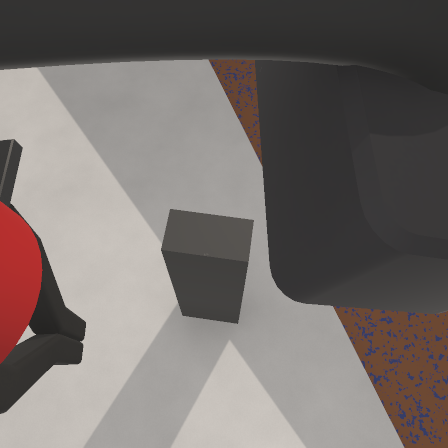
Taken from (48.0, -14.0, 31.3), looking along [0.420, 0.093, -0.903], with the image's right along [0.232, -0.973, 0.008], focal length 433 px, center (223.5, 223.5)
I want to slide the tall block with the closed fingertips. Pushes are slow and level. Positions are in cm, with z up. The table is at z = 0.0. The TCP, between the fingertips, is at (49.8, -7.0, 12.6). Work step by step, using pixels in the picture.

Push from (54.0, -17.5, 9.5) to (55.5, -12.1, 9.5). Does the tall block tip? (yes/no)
Center of mass: (210, 277)
Path: (315, 320) to (218, 269)
The push is 9.5 cm up, and the edge of the base is 2.3 cm past the center of mass.
Tipping takes table friction over about 0.2, and most tables have more.
Answer: yes
